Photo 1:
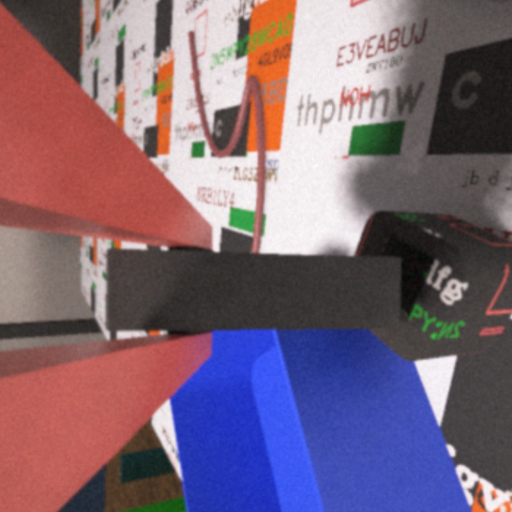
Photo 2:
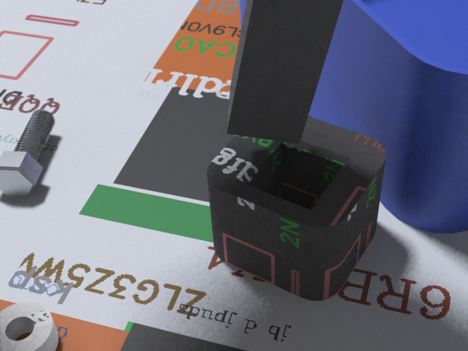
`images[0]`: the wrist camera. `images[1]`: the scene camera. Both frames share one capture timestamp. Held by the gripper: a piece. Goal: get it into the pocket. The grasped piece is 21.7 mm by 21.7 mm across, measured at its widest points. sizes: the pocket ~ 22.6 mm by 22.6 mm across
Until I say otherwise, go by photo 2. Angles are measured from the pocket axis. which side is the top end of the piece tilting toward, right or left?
right
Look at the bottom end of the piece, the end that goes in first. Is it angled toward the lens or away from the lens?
away
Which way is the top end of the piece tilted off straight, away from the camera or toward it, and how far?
Toward the camera, 2 degrees
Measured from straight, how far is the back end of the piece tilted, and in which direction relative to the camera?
2°, toward the camera
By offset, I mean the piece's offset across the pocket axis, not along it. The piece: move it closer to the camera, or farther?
Closer
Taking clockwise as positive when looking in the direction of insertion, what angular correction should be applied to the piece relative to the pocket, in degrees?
29°
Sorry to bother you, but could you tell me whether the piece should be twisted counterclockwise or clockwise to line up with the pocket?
Clockwise
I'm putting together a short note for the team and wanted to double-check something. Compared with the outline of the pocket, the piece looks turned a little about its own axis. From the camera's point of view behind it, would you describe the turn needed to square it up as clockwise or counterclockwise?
Clockwise
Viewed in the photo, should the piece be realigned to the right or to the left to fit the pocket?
Right
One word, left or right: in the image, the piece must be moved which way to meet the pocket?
right
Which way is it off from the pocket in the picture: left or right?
Left
